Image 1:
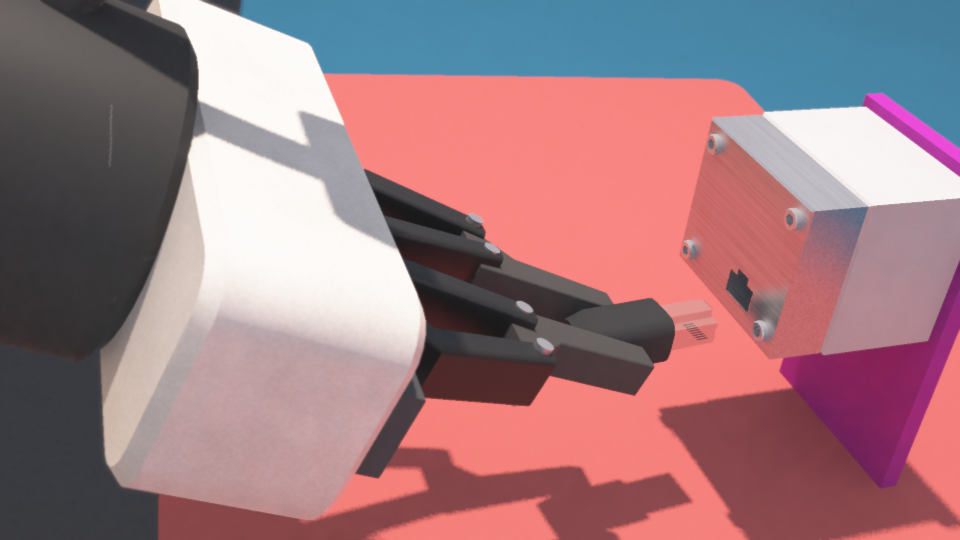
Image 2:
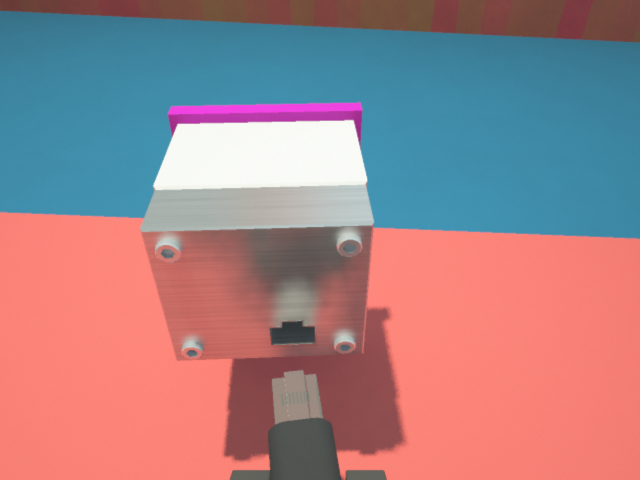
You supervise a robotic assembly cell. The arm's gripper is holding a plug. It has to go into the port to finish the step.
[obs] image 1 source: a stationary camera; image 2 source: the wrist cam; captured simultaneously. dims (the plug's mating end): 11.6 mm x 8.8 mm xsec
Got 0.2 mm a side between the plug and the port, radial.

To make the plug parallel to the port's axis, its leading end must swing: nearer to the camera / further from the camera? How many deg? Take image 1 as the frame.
nearer, 4°

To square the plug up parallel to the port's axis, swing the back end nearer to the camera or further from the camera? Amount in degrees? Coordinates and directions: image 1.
further, 4°

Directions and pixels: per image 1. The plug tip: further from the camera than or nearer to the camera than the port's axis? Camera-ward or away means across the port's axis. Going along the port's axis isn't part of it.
further

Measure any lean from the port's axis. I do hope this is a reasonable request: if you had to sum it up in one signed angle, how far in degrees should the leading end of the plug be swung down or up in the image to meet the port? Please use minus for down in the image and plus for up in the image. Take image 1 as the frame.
-3°

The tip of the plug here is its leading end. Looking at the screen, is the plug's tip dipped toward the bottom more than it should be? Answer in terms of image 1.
No
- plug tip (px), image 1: [704, 320]
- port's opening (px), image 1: [739, 290]
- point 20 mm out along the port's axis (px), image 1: [674, 298]
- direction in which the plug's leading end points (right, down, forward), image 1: [0.91, -0.14, 0.40]
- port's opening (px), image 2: [292, 335]
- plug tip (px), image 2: [294, 383]
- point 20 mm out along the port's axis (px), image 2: [293, 400]
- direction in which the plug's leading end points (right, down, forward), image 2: [-0.14, -0.62, 0.78]
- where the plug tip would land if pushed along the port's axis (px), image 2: [294, 356]
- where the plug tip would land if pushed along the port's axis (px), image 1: [731, 317]

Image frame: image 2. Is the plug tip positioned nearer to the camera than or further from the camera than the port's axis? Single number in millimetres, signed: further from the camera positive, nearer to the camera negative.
9

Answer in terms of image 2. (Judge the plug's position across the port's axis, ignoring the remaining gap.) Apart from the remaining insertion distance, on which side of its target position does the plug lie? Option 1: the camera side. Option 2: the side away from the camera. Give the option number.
2
